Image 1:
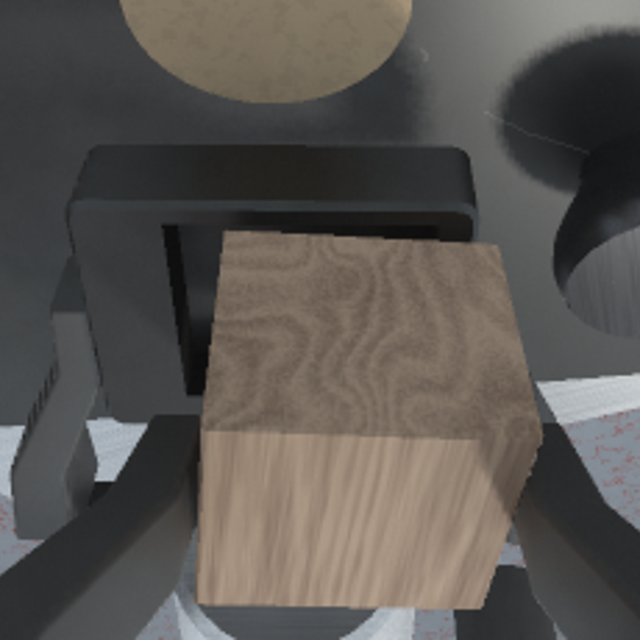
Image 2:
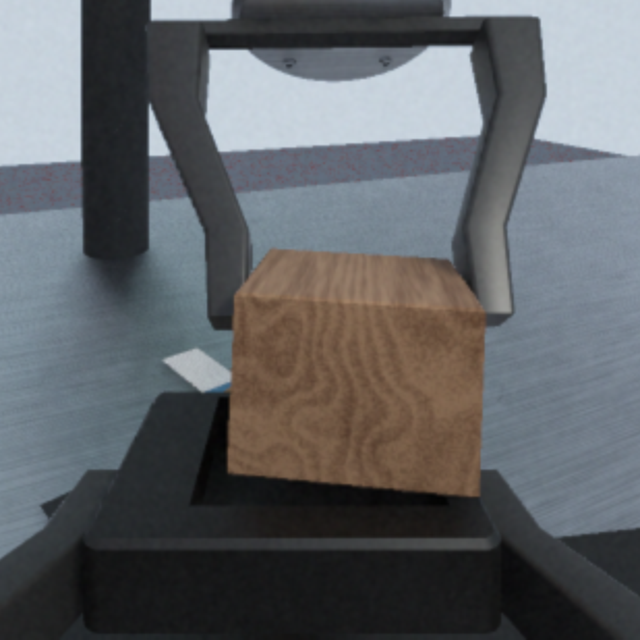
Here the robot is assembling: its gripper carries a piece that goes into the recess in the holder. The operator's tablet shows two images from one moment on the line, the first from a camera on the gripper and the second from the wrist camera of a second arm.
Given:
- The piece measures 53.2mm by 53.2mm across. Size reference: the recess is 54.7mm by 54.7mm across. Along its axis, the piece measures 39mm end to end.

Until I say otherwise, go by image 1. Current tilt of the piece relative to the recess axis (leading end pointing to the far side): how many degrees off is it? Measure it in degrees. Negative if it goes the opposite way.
0.1
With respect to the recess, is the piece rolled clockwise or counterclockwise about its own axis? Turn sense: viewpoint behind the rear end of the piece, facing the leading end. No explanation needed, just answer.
Clockwise
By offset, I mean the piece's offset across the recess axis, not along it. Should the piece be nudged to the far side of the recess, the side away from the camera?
Yes
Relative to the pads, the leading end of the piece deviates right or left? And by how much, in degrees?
Left, 3.0°
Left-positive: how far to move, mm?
9.5 mm
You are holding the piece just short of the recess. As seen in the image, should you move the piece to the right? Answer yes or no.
No
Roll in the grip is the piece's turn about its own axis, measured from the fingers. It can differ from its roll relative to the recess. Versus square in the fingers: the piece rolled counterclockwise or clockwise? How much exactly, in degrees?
Clockwise, 6.1°
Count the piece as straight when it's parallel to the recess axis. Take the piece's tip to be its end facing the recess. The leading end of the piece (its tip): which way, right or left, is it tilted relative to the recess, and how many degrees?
Left, 2.2°
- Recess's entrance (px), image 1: (303, 317)
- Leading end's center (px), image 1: (348, 325)
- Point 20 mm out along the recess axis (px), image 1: (298, 407)
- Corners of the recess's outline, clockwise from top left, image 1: (161, 224), (439, 226), (426, 399), (186, 397)
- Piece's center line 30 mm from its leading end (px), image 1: (353, 472)
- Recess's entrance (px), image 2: (314, 442)
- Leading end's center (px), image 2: (352, 429)
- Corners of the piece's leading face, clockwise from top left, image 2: (265, 381), (443, 395), (475, 498), (230, 474)
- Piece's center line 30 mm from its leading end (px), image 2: (356, 310)
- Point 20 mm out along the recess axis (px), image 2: (314, 362)
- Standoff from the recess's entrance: 2.7 mm
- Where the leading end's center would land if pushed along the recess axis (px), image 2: (352, 440)
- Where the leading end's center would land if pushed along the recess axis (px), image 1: (348, 314)
